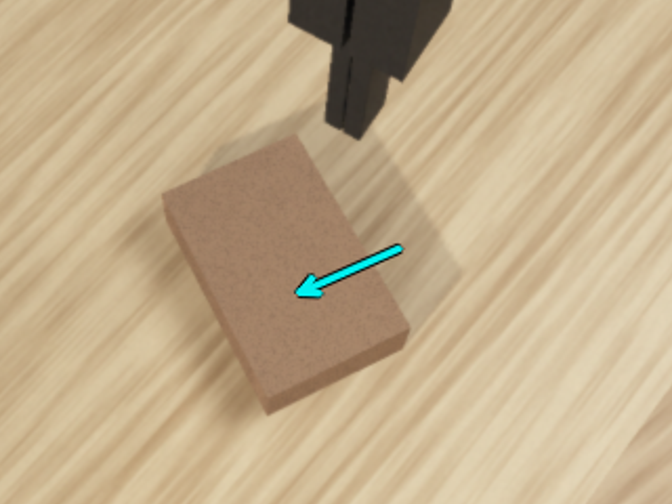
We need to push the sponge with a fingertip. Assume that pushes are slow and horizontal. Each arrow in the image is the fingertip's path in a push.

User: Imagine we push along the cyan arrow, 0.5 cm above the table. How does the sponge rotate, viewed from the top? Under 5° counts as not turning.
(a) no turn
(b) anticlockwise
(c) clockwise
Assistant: c

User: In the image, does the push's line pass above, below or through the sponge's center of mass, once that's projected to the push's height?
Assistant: Below it

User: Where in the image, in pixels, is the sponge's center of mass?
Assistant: (282, 271)

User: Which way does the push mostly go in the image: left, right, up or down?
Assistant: left
